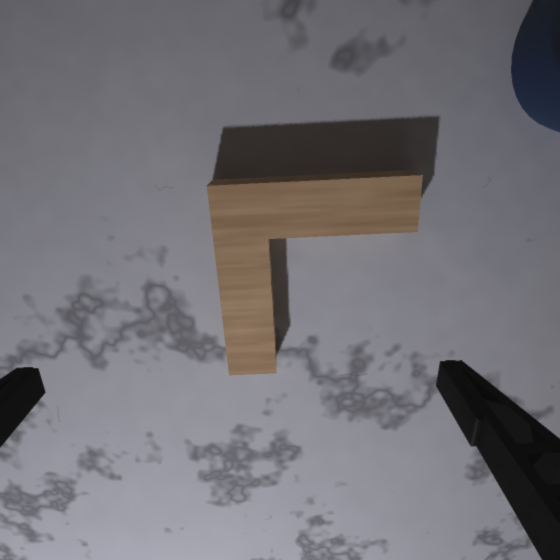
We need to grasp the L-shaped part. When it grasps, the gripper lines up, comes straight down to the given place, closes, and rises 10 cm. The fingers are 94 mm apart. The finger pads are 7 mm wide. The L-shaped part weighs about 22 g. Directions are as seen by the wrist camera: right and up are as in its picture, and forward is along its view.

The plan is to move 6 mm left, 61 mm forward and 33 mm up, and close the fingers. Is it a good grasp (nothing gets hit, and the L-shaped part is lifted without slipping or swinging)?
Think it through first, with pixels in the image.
Open fingertips: (119, 255) and (360, 251)
Their height above the table: 8 mm
Way in: clear.
The fingers overlap it by 5 mm from their tips.
Width at the pads: 20 mm
Once gripped, the pads press on it head-on.
Weight: about 22 g
Center of mass: (282, 251), 16 mm horizontally from the middle of where it's gripped
The pads can hold that.
Answer: Yes.

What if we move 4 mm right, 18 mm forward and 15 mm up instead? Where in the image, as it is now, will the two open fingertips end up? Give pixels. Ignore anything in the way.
(95, 309) and (428, 304)

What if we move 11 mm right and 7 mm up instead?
(90, 350) and (484, 343)

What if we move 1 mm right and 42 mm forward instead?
(118, 349) and (392, 344)

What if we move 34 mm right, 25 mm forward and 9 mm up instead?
(205, 330) and (518, 325)
